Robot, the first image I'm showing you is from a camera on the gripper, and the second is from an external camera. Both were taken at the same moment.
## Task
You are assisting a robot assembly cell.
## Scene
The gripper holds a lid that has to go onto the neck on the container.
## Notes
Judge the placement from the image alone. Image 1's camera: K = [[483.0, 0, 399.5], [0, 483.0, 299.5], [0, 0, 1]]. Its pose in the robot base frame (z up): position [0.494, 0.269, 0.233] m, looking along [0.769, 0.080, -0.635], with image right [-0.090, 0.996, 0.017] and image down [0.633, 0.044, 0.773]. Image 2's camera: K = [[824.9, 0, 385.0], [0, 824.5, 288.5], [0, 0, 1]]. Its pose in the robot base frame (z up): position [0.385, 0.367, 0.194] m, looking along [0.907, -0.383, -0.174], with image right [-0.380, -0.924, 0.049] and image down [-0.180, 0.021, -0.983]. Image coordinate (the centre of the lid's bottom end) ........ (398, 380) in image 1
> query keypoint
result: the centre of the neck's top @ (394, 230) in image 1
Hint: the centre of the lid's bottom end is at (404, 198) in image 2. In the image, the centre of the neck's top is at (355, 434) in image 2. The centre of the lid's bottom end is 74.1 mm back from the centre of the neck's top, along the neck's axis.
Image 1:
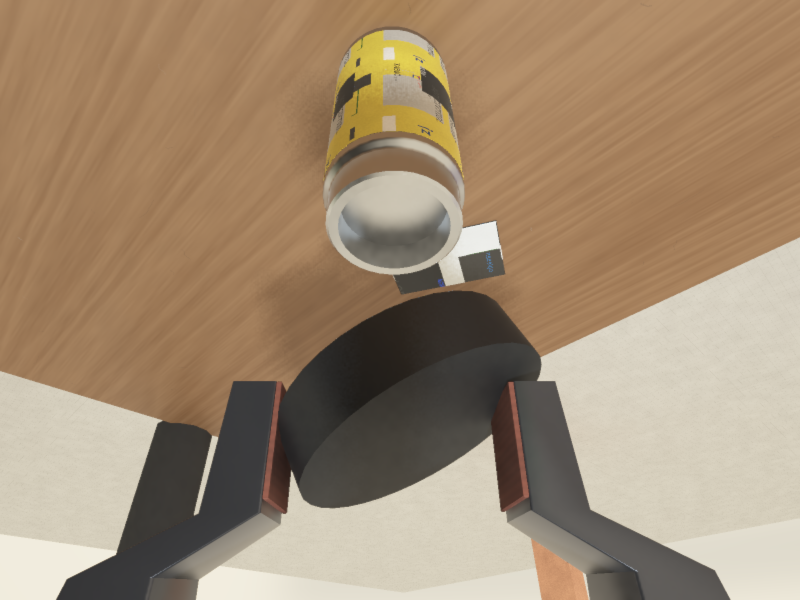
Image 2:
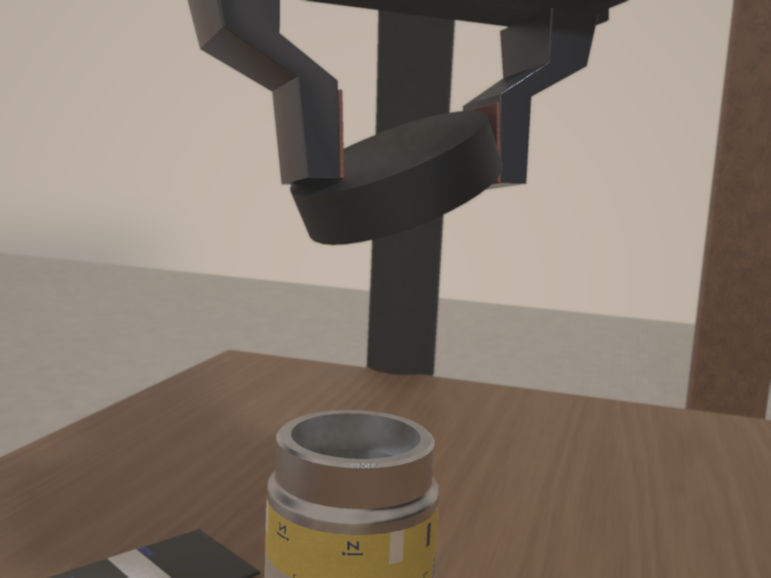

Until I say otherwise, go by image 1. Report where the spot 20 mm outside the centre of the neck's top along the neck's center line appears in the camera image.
(395, 271)
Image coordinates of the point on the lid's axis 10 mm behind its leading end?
(420, 418)
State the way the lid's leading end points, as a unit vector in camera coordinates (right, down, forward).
[-0.45, -0.69, 0.56]
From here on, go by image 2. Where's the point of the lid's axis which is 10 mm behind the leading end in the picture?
(391, 163)
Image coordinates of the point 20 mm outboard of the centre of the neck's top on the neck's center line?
(358, 371)
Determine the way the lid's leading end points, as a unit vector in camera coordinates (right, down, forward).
[0.34, 0.87, 0.35]
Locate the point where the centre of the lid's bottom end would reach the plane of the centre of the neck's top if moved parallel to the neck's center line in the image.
(390, 462)
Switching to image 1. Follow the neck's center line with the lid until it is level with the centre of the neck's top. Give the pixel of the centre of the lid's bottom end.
(395, 174)
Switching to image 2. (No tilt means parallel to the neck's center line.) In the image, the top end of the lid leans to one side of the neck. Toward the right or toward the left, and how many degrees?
Toward the left, 23°
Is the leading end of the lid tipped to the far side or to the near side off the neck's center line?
Far side
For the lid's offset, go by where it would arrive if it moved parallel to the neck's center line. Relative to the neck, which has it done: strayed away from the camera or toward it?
toward
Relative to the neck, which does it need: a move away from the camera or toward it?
away
